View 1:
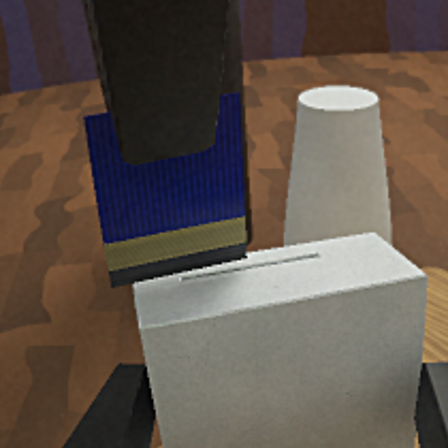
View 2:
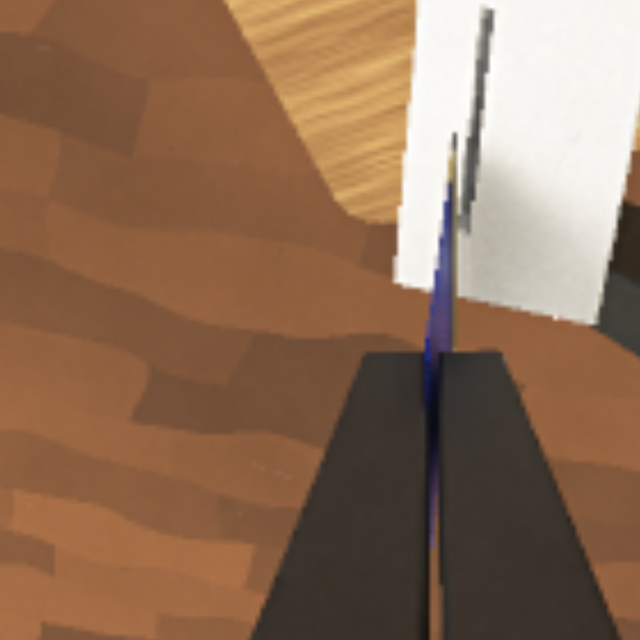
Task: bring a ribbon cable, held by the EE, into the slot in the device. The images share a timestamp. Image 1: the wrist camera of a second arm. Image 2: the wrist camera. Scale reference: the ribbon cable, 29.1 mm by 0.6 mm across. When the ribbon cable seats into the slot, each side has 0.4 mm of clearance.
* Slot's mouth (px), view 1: (251, 266)
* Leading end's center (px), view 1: (180, 272)
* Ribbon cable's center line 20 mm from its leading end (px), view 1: (170, 183)
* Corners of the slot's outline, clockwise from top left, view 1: (180, 277), (317, 253), (319, 256), (181, 279)
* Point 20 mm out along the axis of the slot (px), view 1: (243, 174)
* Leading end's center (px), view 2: (455, 237)
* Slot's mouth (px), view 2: (474, 126)
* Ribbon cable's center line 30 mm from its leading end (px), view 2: (434, 410)
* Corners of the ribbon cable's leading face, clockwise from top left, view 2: (452, 137), (457, 137), (457, 326), (452, 326)
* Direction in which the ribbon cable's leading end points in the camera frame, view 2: [0.15, -0.55, 0.82]
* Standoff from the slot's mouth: 1.2 mm
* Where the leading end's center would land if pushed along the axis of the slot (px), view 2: (457, 231)
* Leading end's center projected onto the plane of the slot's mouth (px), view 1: (180, 277)
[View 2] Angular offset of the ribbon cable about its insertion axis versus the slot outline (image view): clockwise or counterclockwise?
counterclockwise
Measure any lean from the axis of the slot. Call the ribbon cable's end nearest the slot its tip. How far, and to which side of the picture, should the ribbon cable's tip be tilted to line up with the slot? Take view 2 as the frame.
8° to the right
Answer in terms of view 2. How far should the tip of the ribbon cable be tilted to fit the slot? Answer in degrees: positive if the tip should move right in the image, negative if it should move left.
+8°
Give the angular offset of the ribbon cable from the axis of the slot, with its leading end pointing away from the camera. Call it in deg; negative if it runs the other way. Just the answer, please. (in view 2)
2
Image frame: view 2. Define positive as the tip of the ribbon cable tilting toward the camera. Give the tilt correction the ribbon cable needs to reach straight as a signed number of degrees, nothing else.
2
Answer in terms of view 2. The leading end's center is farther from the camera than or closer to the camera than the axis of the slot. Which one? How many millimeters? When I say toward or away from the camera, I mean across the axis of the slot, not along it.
Farther, 14.8 mm
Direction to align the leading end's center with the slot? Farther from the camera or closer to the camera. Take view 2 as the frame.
Closer
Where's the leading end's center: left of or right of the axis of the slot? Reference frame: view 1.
Left
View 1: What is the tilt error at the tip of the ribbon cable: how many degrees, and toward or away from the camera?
8° away from the camera
